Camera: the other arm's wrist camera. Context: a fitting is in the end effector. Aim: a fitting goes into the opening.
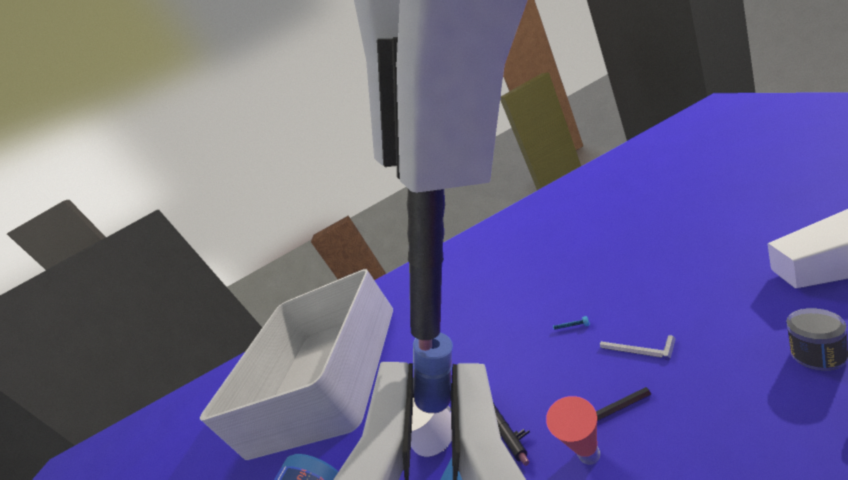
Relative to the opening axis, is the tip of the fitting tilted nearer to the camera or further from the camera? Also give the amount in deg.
0°
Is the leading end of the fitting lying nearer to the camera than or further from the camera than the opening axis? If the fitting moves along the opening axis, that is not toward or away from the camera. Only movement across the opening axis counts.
nearer
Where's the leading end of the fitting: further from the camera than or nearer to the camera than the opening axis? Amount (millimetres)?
4 mm nearer
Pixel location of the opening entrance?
(432, 343)
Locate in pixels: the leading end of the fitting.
(425, 346)
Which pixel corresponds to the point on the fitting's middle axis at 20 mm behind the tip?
(425, 291)
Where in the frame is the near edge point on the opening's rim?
(432, 348)
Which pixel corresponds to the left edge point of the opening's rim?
(425, 343)
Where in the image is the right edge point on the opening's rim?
(440, 343)
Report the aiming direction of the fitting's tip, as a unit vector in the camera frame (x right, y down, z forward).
[-0.01, 0.89, 0.45]
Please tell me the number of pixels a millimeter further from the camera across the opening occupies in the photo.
2.2
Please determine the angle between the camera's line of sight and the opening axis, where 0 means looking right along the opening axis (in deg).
48
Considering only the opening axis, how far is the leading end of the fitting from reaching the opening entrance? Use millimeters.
2 mm
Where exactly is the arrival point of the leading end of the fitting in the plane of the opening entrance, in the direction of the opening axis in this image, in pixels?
(425, 352)
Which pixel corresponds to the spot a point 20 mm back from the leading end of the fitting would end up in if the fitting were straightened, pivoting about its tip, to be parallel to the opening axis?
(425, 290)
